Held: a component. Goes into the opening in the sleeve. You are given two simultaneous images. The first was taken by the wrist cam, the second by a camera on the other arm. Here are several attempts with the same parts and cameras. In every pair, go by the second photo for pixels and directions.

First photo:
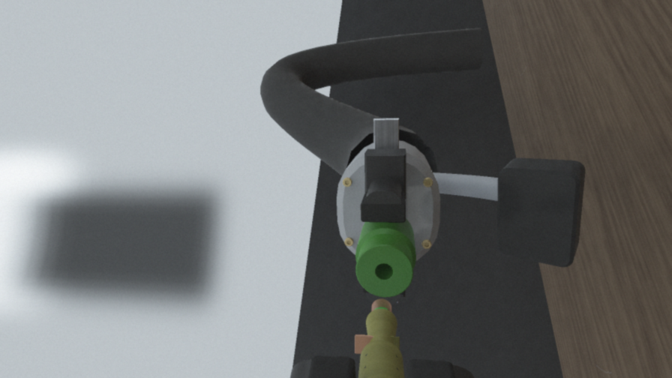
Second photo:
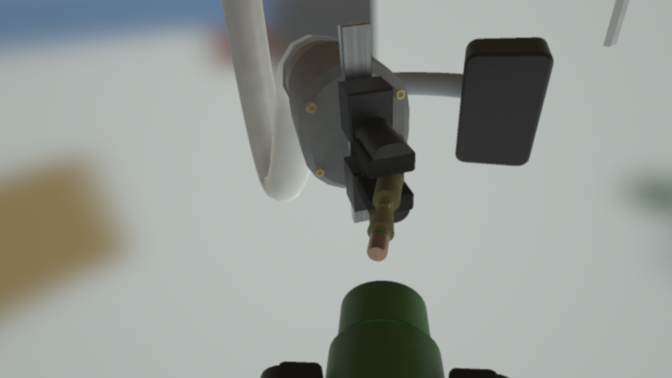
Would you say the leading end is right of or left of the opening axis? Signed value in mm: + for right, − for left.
-1.6
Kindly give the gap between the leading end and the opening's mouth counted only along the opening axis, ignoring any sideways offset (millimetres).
19.9 mm

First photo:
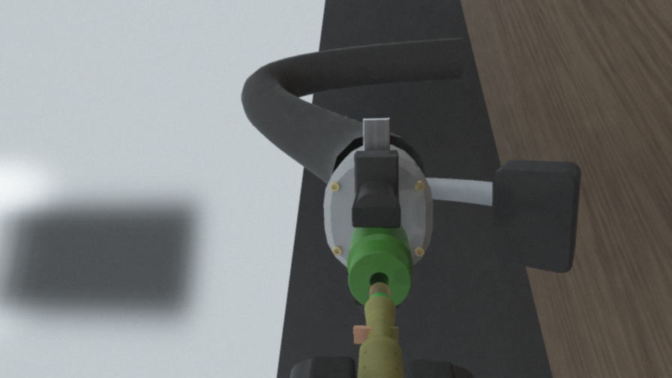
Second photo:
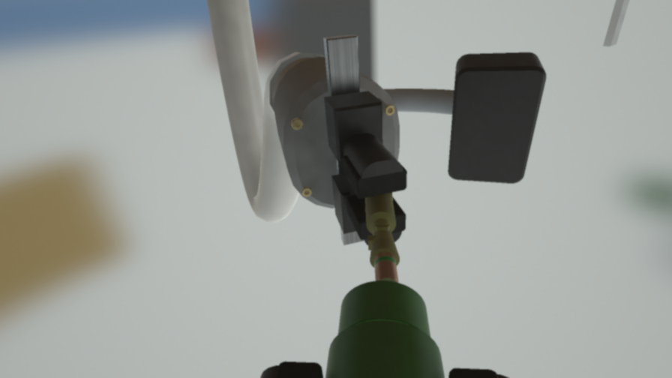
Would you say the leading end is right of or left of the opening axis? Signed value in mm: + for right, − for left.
1.2
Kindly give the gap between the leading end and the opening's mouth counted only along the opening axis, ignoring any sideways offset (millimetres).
7.9 mm

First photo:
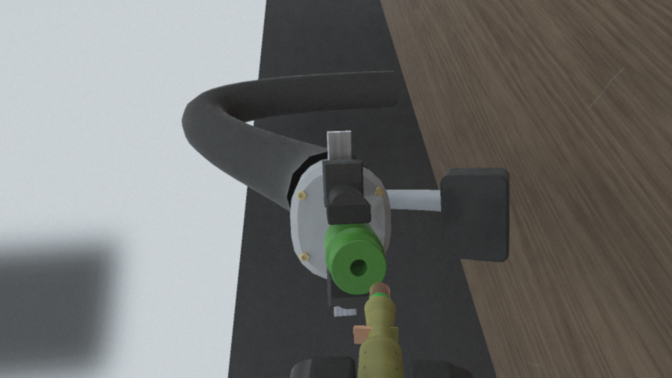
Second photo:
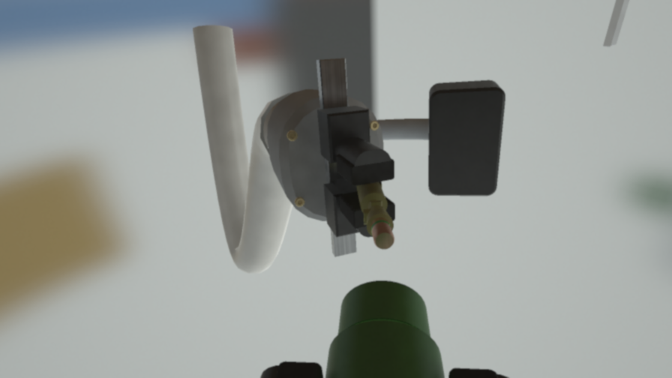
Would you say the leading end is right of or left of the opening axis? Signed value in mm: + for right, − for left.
0.7
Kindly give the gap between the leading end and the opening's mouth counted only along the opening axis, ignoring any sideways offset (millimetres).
21.4 mm

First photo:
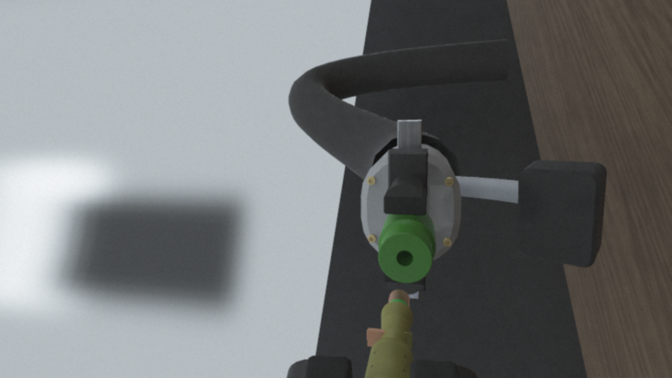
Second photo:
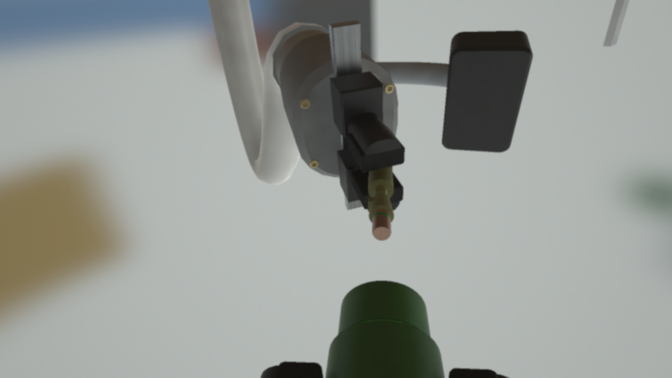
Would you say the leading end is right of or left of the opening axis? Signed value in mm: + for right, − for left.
-0.1
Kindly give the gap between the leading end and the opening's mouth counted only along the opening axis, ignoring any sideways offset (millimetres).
29.6 mm

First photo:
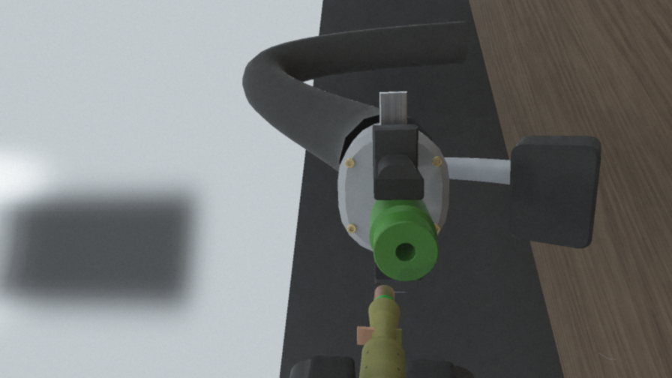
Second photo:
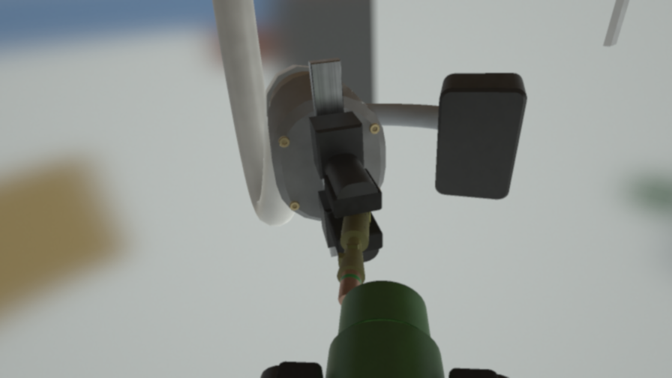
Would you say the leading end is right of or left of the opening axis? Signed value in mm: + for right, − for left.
-8.8
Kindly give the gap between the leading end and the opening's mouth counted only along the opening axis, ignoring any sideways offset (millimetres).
8.4 mm

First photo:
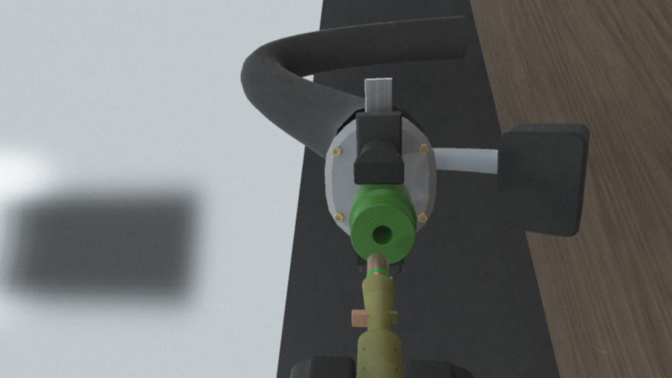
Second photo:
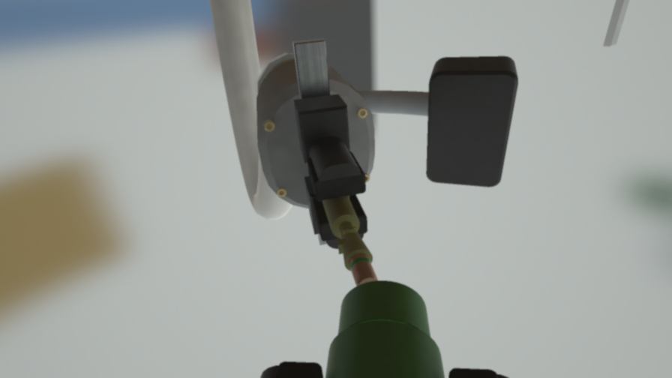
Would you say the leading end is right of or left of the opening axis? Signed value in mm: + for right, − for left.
-3.8
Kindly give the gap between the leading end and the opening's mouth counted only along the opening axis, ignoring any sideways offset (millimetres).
9.4 mm
